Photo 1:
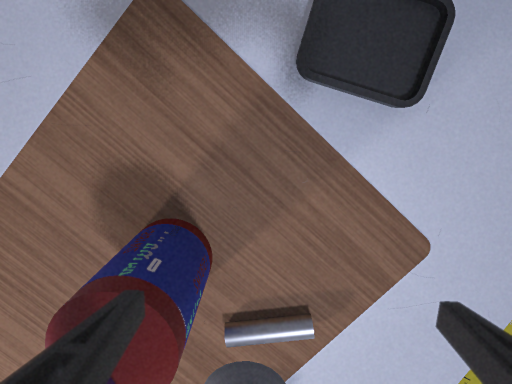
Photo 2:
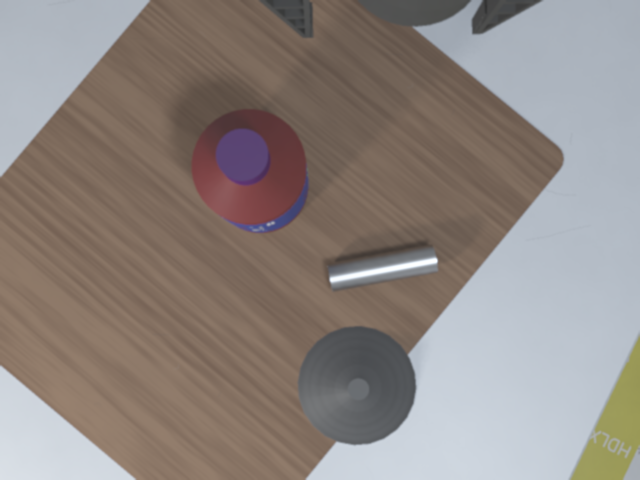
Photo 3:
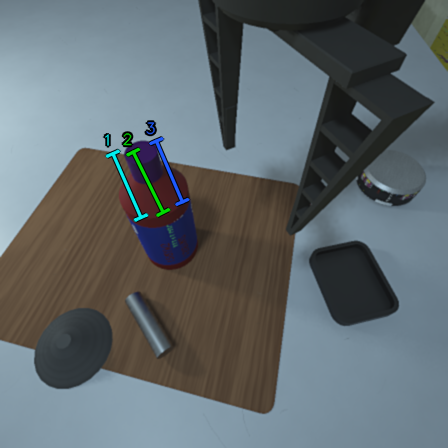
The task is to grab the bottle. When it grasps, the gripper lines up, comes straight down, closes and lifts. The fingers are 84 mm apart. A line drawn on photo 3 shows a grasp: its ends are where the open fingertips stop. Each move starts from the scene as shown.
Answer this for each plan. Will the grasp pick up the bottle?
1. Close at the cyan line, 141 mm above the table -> No.
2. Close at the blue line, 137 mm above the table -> No.
